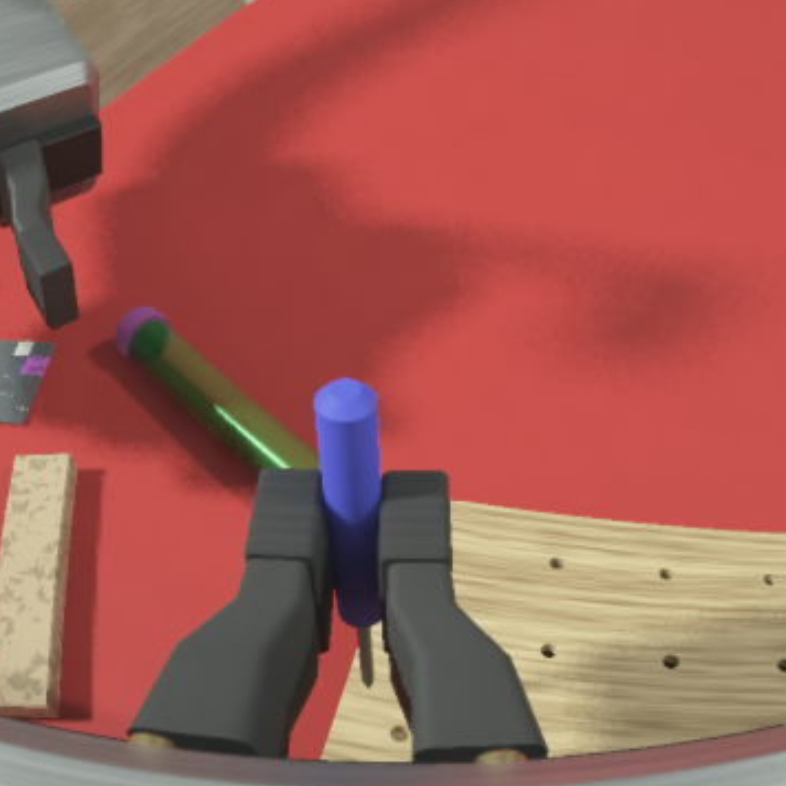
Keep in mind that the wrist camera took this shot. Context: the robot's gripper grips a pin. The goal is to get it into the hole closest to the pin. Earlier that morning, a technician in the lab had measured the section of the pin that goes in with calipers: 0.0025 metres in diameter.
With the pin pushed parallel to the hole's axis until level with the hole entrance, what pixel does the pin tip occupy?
(368, 708)
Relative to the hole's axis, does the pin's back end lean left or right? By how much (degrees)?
3° left
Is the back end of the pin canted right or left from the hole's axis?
Left
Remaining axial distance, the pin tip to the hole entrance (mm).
8 mm
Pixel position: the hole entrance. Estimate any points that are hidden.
(399, 733)
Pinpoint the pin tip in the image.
(368, 688)
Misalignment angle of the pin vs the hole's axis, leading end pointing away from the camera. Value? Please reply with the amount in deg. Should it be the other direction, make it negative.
4
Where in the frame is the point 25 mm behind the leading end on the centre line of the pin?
(363, 622)
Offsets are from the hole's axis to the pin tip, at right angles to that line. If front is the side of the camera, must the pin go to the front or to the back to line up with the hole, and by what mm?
To the front, 6 mm.
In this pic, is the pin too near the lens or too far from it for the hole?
Too far
